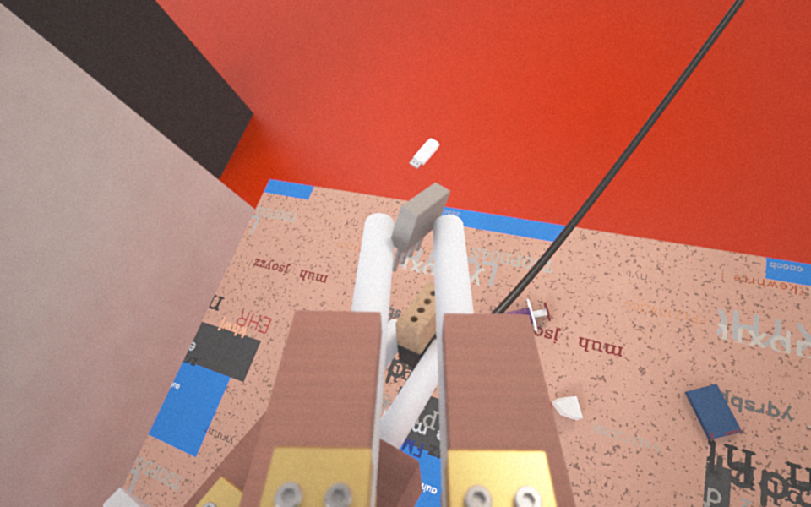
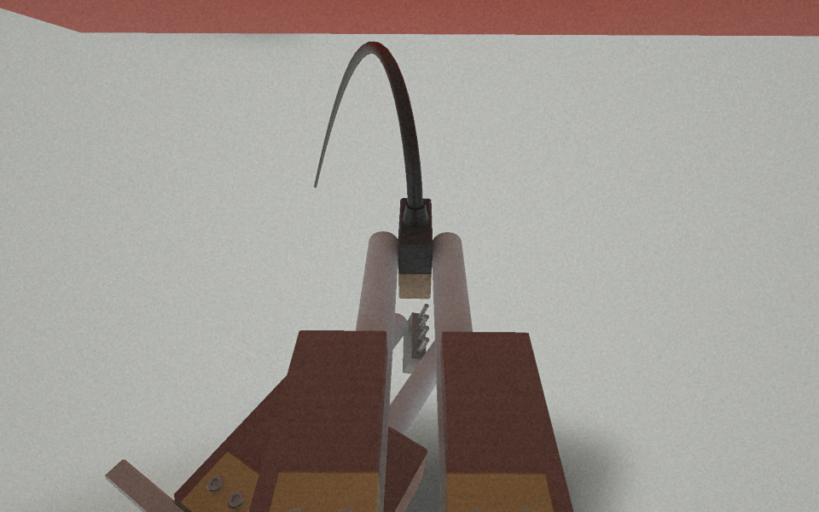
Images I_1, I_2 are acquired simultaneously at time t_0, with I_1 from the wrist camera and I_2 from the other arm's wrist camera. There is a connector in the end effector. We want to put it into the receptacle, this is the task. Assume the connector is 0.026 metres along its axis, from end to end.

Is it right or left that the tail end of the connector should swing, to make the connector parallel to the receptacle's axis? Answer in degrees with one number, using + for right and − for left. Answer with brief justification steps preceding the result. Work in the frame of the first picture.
Tip at (405, 259)
20 mm back along its center line: (421, 213)
If it were straight, that would be at (402, 211)
The difference has a component of 18.8 px right
At about 3.16 px/mm, that's 18.8 / 3.16 = 5.9 mm
Its tail end leans asin(5.9 / 20) = 17° that way, so its tip points left
=> -17
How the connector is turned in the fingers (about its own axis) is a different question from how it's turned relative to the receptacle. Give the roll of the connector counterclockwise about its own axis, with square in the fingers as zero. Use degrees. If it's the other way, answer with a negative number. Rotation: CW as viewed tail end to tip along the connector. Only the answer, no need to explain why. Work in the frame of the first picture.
-31
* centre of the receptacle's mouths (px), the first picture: (424, 305)
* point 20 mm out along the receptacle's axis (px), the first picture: (423, 266)
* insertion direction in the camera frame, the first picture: [0.03, 0.76, 0.65]
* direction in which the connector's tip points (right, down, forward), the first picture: [-0.27, 0.73, 0.63]
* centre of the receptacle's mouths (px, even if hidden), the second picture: (414, 272)
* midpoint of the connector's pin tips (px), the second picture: (426, 322)
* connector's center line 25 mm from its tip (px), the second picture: (410, 349)
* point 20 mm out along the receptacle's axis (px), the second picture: (414, 308)
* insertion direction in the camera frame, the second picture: [0.02, -0.73, -0.68]
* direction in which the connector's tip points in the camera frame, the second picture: [0.28, -0.60, -0.75]
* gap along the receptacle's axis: 24.2 mm
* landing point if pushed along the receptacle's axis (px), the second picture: (428, 279)
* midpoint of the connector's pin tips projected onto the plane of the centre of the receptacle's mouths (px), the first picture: (408, 306)
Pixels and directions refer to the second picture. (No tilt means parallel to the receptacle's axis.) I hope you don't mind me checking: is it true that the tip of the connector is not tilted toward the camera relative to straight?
No
